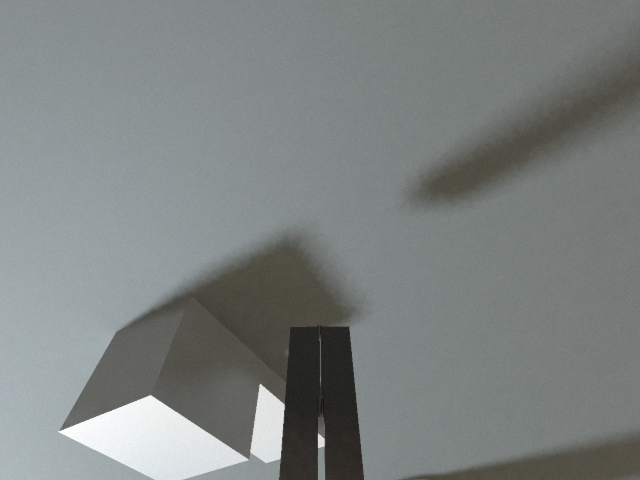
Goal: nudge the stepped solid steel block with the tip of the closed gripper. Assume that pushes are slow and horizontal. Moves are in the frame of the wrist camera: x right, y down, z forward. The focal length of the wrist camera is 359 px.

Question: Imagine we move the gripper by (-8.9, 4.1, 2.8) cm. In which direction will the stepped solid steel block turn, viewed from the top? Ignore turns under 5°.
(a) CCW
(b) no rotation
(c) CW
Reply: a

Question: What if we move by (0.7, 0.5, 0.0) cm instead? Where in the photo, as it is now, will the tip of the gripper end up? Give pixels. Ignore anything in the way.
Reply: (340, 350)

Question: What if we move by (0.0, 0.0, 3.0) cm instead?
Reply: (319, 317)

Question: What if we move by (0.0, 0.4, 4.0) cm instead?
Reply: (319, 321)

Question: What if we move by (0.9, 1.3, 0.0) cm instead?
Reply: (344, 371)

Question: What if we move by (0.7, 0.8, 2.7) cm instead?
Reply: (336, 337)

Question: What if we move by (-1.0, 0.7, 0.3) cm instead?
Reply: (292, 352)

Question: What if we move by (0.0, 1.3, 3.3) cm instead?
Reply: (319, 345)
